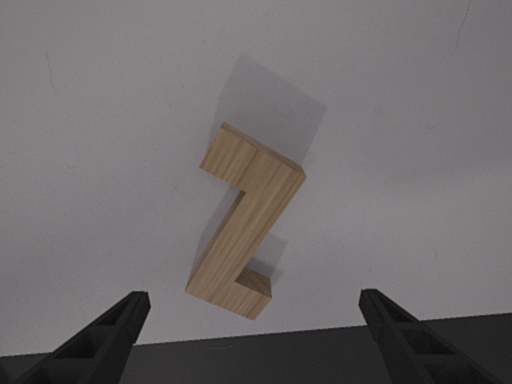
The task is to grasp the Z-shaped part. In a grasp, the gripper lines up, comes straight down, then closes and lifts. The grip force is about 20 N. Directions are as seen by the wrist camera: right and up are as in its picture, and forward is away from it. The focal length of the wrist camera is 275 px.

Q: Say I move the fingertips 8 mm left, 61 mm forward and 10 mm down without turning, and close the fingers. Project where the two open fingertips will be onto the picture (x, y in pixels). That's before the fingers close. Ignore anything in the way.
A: (175, 275) and (306, 274)

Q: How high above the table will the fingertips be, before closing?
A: 9 mm

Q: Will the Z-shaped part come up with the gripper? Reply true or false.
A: true
